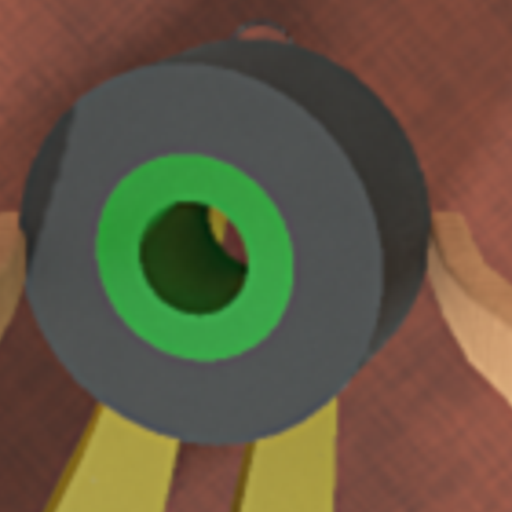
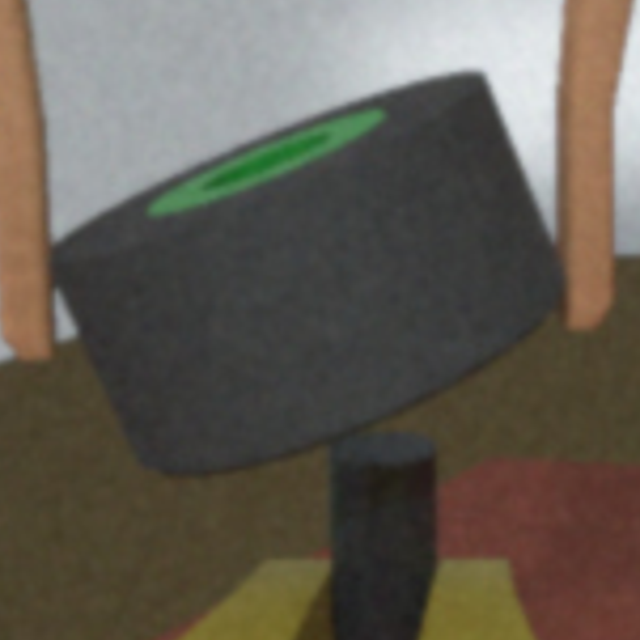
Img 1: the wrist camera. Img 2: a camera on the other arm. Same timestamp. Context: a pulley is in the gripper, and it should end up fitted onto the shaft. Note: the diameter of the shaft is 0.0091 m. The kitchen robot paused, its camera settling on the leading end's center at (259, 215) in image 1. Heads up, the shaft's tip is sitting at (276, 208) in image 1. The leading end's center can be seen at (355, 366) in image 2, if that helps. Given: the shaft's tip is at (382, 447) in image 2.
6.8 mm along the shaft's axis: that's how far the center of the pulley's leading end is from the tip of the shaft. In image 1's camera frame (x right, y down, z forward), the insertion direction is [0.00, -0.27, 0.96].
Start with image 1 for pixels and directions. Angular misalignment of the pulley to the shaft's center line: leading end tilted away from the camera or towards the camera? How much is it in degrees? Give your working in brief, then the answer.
Leading end at (259, 215)
10 mm back along its center line: (225, 237)
If it were straight, that would be at (261, 242)
The difference has a component of 5.6 px towards the camera
At about 9.47 px/mm, that's 5.6 / 9.47 = 0.6 mm
Its tail end leans asin(0.6 / 10) = 3° that way, so its leading end points away from the camera
Final answer: Away, 3 degrees
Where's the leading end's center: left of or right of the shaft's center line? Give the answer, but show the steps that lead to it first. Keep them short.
Leading end at (259, 215), shaft at (276, 208)
Gap along the axis ≈ 6.8 mm
Pushed straight on, it lands at (258, 198)
Its miss has a component of 17.0 px left
Scale that way ≈ 9.06 px/mm
Offset = 17.0 / 9.06 = 1.9 mm
Final answer: Left
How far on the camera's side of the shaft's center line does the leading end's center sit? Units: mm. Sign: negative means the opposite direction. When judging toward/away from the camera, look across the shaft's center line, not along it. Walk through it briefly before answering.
Image 1: leading end at (259, 215), shaft at (276, 208)
Image 2: leading end at (355, 366), shaft at (382, 447)
Let g be the gap along the axis, d the offset away from image 1's camera, and s the offset to the right in image 1
s ≈ -1.9 mm
In image 1 it looks 0.6 mm out along the axis: 0.27 g + 0.96 d + 0.02 s = 0.6
In image 2 it looks 6.8 mm out along the axis: 0.95 g - 0.3 d + 0.06 s = 6.8
Solving: g = 6.9 mm, d = -1.3 mm
Final answer: 1.3
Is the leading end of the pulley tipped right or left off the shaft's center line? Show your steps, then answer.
Leading end at (259, 215)
10 mm back along its center line: (225, 237)
If it were straight, that would be at (261, 242)
The difference has a component of 35.4 px left
At about 9.88 px/mm, that's 35.4 / 9.88 = 3.6 mm
Its tail end leans asin(3.6 / 10) = 21° that way, so its leading end points right
Final answer: Right
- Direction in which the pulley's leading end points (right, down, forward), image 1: [0.36, -0.22, 0.90]
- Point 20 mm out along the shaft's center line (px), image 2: (377, 210)
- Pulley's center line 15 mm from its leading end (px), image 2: (284, 201)
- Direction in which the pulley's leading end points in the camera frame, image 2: [0.37, 0.91, 0.20]
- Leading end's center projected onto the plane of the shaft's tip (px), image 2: (357, 445)
